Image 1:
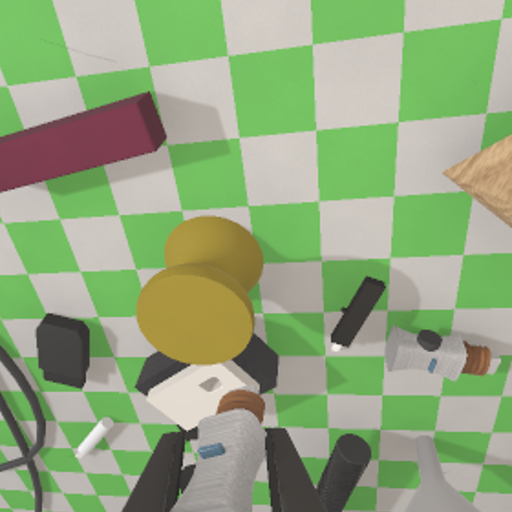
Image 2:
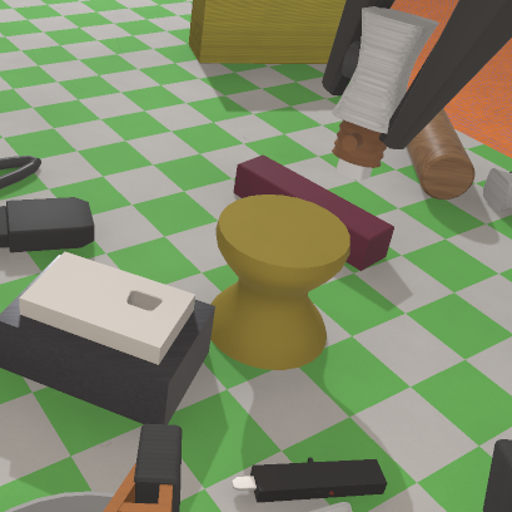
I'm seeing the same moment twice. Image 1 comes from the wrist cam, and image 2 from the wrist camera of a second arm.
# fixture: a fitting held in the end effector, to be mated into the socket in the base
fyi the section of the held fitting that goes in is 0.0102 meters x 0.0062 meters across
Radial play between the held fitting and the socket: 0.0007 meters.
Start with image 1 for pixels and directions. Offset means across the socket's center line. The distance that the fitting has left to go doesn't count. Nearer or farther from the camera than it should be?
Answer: nearer
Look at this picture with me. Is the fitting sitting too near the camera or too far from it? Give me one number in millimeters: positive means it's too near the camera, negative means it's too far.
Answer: +59.1 mm
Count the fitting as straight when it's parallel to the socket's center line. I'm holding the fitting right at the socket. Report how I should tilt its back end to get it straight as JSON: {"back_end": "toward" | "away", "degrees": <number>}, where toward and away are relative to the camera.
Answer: {"back_end": "away", "degrees": 7}
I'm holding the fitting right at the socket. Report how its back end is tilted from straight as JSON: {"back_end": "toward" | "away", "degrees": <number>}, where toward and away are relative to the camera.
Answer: {"back_end": "toward", "degrees": 7}
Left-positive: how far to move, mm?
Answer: 13.3 mm
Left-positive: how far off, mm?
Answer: -13.3 mm
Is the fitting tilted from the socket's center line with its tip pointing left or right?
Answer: Right
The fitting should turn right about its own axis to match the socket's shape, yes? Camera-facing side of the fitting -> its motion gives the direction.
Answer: No
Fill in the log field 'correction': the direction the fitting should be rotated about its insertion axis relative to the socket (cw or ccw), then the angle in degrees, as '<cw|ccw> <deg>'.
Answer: ccw 13
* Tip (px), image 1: [244, 394]
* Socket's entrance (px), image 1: [211, 385]
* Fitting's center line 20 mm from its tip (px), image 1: [233, 441]
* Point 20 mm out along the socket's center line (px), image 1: [203, 418]
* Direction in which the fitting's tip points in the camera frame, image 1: [0.19, -0.46, 0.87]
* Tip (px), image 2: [351, 174]
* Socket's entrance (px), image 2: [143, 300]
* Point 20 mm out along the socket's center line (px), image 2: [146, 252]
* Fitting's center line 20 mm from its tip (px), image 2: [370, 112]
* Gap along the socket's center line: 51.5 mm
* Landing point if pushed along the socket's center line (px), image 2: [319, 305]
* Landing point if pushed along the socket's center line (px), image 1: [259, 297]
